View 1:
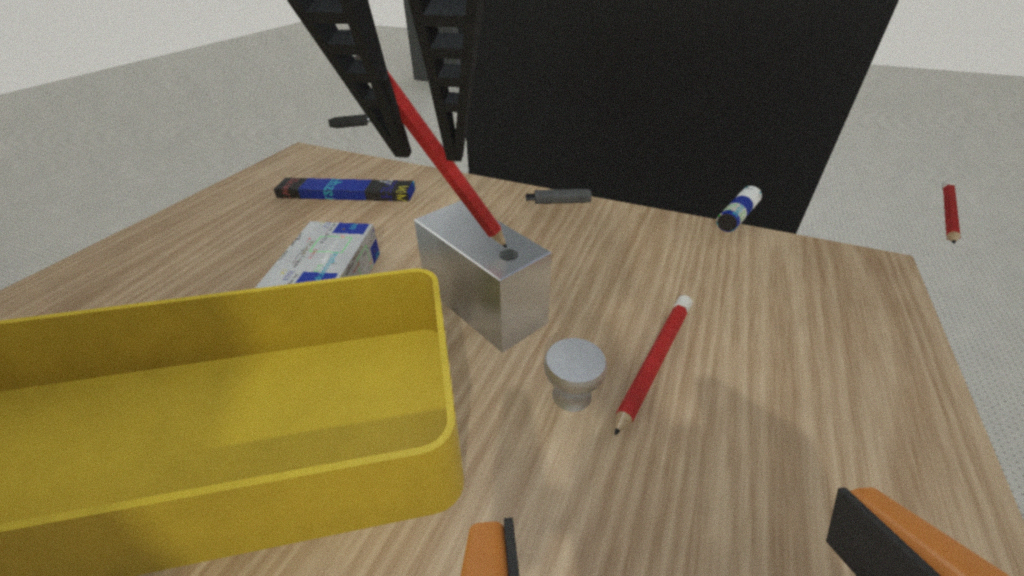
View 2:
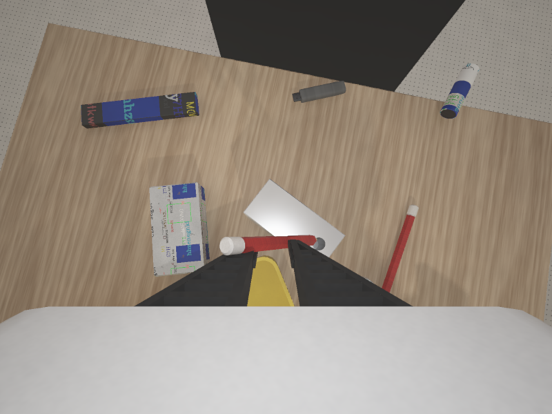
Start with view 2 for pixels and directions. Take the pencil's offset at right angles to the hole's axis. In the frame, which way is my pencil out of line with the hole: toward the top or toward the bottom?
top

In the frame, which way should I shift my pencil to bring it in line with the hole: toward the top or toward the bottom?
bottom

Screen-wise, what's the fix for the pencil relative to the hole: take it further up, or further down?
Take it further down on the screen.

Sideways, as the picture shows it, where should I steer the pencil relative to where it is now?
Further right

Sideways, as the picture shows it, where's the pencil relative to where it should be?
Too far left

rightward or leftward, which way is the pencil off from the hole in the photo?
leftward

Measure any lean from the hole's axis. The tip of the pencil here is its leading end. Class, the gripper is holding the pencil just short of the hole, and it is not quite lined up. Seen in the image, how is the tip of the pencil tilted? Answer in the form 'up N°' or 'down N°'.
up 3°

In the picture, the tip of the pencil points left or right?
right
